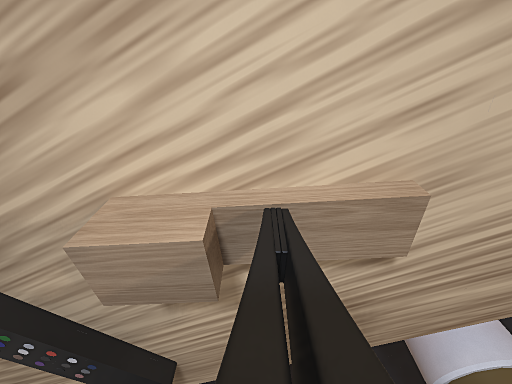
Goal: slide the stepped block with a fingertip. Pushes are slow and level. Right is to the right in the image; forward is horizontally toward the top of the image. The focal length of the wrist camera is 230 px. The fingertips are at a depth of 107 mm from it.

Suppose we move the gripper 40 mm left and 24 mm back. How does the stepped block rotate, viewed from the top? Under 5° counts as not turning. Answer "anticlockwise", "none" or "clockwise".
none
